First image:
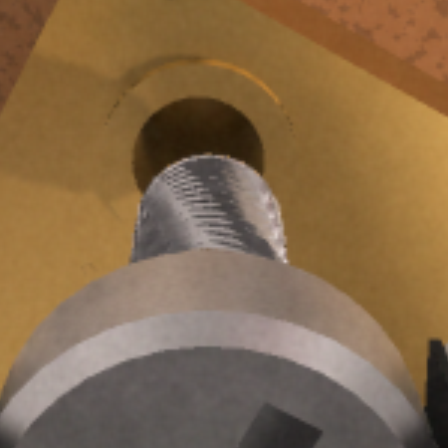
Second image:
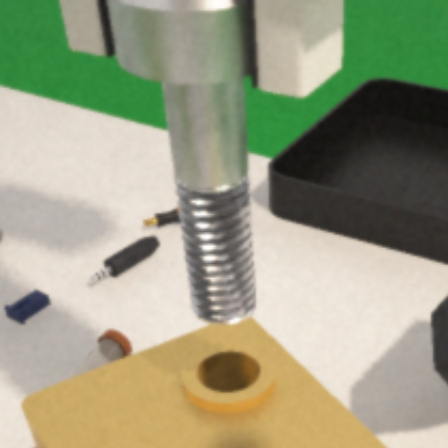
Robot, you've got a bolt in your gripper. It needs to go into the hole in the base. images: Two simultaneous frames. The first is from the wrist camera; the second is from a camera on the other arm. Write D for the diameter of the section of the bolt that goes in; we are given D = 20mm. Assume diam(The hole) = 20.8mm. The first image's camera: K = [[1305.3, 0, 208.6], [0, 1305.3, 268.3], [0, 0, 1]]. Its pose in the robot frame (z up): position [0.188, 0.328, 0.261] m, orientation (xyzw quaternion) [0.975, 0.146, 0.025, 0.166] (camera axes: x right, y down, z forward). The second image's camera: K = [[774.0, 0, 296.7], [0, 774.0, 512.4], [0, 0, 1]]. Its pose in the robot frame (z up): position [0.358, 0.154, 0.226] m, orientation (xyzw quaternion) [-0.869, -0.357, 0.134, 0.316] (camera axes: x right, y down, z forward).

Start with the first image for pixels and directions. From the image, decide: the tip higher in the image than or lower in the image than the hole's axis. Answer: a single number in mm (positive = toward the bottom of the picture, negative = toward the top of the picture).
1.5
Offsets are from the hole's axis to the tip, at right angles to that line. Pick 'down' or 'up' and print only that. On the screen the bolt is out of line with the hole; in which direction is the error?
down
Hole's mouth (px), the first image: [198, 162]
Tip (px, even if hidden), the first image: [209, 220]
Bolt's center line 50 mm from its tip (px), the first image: [209, 366]
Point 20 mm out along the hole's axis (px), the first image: [197, 197]
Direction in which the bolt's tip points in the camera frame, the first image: [0.00, -0.33, 0.94]
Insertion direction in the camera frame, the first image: [0.00, -0.33, 0.94]
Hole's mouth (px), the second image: [228, 371]
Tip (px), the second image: [224, 307]
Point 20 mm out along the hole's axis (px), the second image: [223, 320]
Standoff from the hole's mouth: 26.2 mm
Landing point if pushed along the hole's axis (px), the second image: [230, 375]
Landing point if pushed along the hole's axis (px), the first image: [209, 171]
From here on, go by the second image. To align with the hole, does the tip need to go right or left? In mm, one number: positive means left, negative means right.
0.5
